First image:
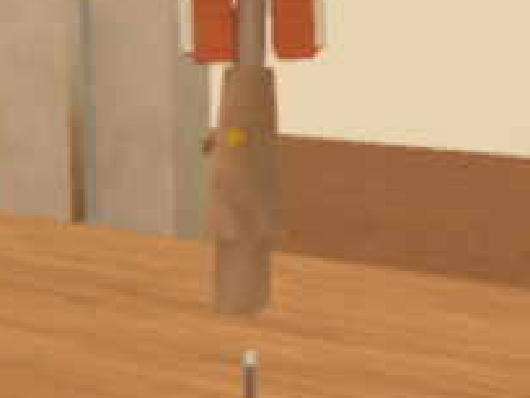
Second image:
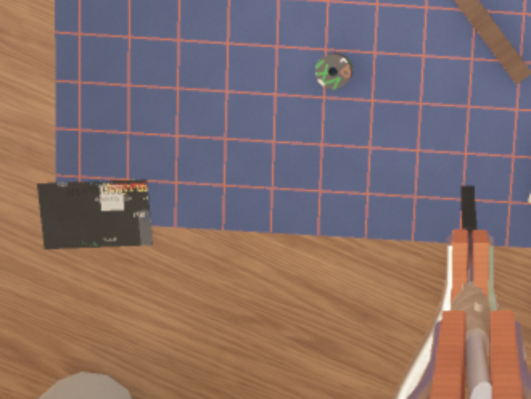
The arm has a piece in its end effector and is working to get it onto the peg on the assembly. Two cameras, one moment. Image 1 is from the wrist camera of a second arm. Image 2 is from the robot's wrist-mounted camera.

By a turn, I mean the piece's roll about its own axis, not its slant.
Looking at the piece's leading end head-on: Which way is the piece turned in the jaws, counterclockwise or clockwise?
counterclockwise
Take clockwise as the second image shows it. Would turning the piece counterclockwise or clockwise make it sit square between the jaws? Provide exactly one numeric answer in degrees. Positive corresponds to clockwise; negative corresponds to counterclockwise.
-17
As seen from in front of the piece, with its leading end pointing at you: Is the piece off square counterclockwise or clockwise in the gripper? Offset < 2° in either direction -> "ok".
counterclockwise
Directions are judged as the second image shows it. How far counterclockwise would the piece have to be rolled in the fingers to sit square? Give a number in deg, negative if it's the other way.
17
